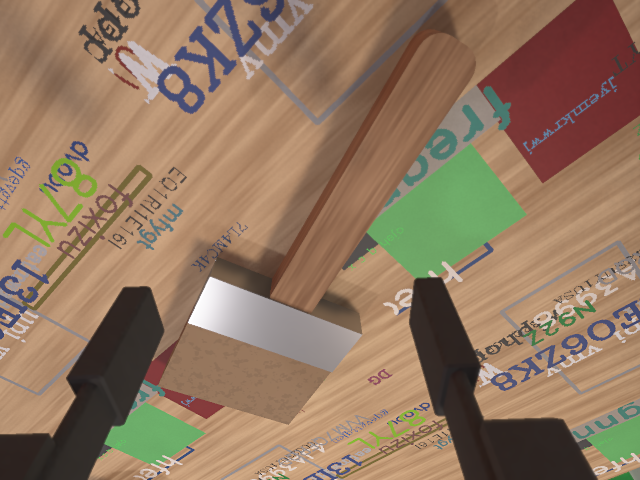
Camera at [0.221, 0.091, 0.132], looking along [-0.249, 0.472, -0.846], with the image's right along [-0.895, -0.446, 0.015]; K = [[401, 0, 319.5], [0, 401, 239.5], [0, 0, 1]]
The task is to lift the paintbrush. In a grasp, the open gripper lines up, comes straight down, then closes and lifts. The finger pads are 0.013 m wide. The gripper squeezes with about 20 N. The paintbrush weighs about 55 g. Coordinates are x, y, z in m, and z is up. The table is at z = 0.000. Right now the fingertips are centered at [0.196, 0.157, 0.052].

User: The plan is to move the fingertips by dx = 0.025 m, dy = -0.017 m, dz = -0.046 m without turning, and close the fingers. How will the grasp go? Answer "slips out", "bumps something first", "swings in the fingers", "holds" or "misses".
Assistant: bumps something first

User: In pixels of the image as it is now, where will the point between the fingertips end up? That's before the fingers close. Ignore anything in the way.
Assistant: [243, 147]

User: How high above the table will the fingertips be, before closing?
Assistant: 0.006 m
